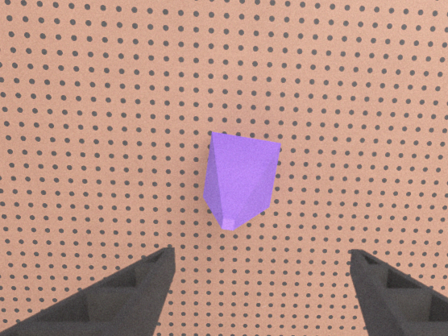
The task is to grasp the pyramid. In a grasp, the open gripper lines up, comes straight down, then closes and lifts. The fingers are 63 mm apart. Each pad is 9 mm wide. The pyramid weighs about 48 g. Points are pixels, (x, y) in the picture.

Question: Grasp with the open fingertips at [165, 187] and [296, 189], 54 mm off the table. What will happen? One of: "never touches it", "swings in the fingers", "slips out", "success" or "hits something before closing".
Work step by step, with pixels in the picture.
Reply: Way in: clear.
The fingers overlap it by 19 mm from their tips.
Width at the pads: 16 mm
Once gripped, the pads press on it about 15° from head-on.
Weight: about 48 g
Center of mass: [238, 181], 6 mm horizontally from the middle of where it's gripped
The pads can hold that.
Answer: success
